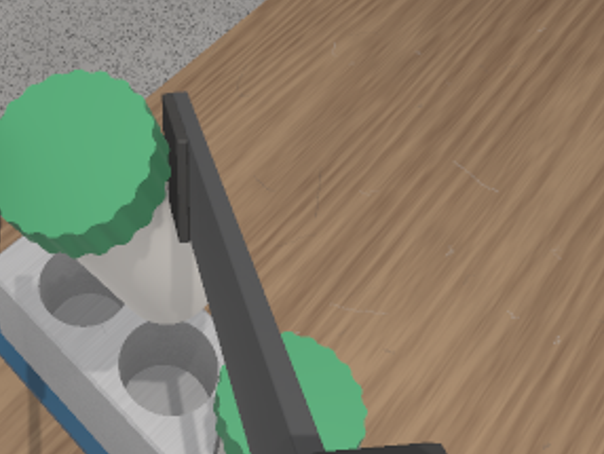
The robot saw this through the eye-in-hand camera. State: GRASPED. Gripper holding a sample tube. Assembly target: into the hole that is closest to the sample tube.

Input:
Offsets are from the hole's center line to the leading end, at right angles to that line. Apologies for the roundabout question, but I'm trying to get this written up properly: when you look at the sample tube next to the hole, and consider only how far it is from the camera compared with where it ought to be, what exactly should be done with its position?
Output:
Move it closer to the camera
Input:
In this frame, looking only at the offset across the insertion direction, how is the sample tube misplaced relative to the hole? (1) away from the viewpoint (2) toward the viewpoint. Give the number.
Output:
1
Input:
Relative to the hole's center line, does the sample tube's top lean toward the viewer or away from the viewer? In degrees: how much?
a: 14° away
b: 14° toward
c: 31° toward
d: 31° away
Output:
b
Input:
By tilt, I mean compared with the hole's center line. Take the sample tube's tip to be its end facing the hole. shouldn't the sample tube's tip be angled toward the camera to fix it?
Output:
yes
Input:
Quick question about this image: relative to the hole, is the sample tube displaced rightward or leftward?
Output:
It's displaced leftward.
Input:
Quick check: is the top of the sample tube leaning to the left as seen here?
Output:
Yes.
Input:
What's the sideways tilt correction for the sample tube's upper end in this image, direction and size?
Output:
Right, 15°
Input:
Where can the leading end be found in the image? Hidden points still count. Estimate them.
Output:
[168, 272]
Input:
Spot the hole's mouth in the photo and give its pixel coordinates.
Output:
[168, 365]
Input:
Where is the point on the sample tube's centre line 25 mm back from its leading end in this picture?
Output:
[142, 241]
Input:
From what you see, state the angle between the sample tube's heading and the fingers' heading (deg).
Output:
60
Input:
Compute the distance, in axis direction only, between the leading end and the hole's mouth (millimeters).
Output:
44
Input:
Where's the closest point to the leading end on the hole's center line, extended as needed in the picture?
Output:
[172, 291]
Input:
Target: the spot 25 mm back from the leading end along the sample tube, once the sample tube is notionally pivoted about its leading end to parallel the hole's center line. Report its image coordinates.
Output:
[170, 218]
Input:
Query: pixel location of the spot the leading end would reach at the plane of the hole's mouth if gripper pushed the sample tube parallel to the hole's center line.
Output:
[164, 347]
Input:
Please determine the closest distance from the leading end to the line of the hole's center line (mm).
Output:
6
